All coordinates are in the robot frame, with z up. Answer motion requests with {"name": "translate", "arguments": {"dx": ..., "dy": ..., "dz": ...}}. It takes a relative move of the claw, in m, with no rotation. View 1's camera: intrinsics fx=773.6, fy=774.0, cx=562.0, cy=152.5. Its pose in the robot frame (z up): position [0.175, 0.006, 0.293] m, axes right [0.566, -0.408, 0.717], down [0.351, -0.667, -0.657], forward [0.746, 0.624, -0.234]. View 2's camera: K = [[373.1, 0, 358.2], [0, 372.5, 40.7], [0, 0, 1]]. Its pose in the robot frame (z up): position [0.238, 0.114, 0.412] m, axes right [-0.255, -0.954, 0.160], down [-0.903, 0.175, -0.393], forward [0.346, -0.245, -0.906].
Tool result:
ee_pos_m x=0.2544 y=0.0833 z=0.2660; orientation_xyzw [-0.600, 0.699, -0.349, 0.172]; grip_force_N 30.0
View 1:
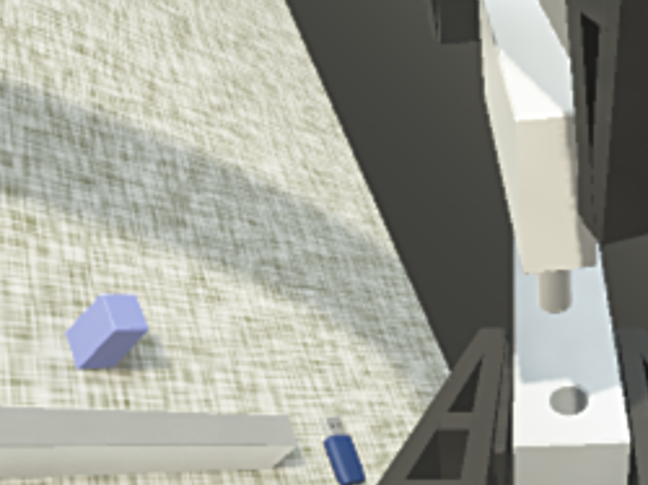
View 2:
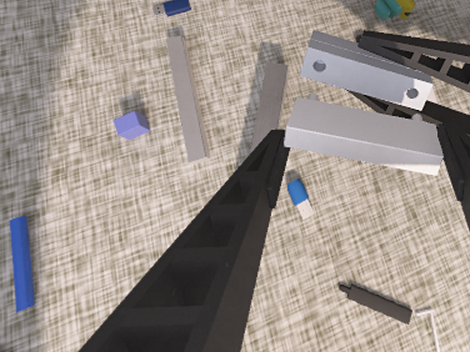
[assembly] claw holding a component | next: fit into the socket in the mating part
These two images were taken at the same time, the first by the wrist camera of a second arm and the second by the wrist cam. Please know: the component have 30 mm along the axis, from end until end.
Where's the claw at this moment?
x=0.2544 y=0.0833 z=0.2660
